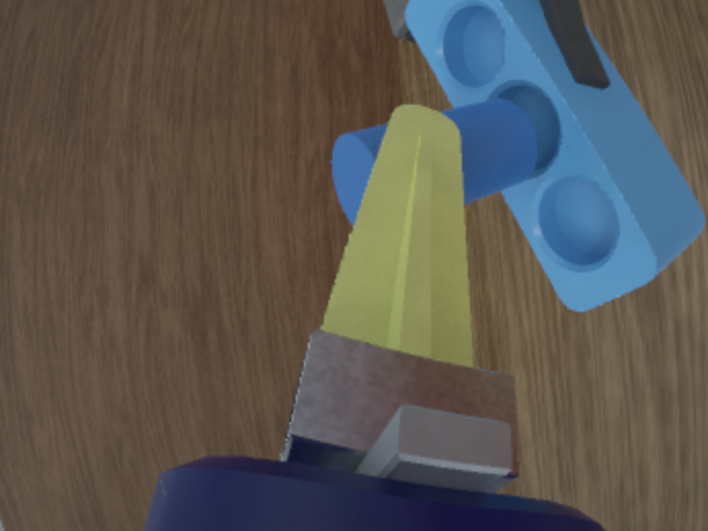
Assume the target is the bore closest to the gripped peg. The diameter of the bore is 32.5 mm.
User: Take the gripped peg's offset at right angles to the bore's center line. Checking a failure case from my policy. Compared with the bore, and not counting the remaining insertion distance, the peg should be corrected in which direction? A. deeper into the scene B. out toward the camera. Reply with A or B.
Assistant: B
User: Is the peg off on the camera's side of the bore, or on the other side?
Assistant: the other side
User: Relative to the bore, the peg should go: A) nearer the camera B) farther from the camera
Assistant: A
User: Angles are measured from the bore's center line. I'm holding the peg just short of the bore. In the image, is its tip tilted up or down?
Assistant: Up
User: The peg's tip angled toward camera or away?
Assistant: toward
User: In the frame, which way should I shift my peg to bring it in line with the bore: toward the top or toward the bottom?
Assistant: top
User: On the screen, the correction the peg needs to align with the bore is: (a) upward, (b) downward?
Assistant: (a) upward
